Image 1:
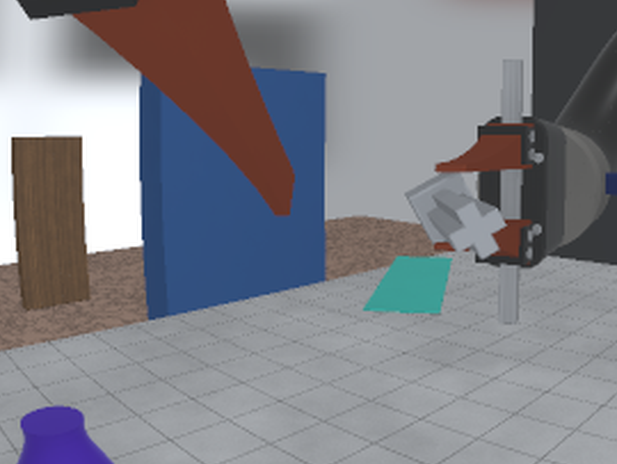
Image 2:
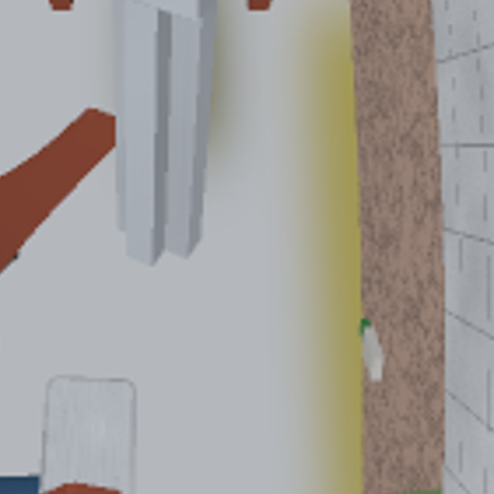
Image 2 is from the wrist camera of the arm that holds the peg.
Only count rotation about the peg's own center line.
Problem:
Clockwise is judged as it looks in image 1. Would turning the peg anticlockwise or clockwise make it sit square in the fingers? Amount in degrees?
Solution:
clockwise, 29°

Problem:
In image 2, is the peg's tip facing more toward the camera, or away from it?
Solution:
away

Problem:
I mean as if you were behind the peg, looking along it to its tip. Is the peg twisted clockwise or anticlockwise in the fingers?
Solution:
clockwise

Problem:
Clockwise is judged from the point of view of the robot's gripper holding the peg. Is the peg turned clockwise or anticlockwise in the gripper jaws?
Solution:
clockwise

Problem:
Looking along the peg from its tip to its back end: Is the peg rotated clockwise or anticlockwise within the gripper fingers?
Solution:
anticlockwise
